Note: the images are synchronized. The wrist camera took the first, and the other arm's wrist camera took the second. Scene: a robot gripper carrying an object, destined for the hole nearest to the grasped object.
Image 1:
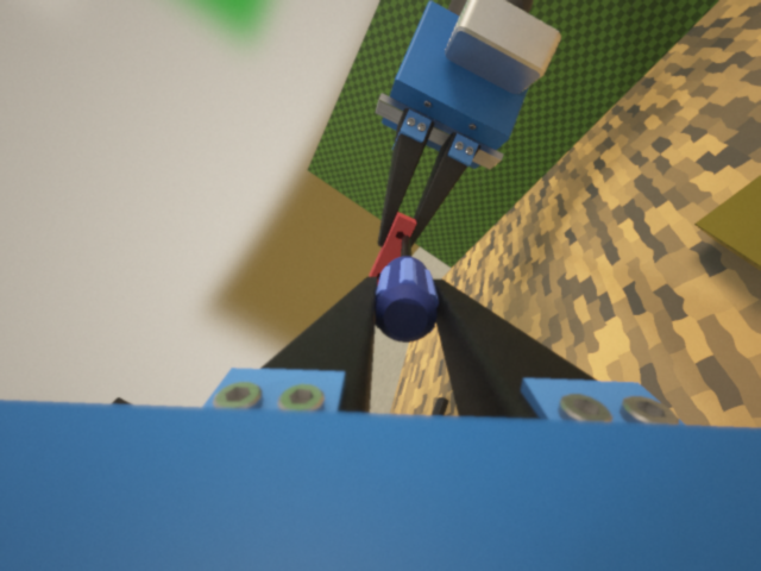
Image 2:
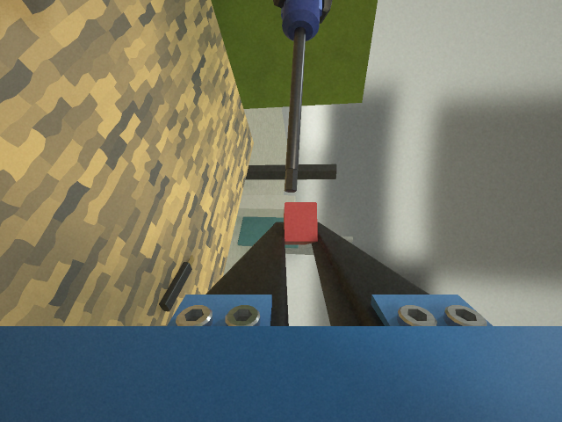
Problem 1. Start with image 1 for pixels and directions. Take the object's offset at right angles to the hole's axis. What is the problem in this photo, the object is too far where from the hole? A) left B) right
B

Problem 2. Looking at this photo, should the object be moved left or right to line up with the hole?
It should be moved left.

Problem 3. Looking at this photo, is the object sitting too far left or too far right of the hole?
It's sitting too far right.

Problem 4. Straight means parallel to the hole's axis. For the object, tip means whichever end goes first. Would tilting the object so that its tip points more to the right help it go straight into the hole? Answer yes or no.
no

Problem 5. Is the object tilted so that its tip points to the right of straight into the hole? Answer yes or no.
yes

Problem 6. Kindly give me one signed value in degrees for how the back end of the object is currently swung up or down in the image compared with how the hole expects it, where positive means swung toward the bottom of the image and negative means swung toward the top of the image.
-2°

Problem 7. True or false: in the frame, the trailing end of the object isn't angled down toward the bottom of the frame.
True
